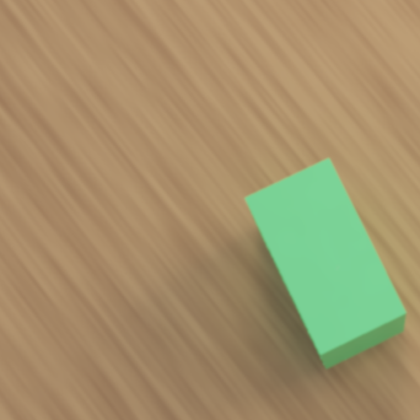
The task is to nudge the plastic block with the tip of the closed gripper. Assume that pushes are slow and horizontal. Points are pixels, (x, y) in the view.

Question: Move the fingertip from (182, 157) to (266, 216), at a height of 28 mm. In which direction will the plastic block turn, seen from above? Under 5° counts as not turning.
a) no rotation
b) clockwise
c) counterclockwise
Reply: a
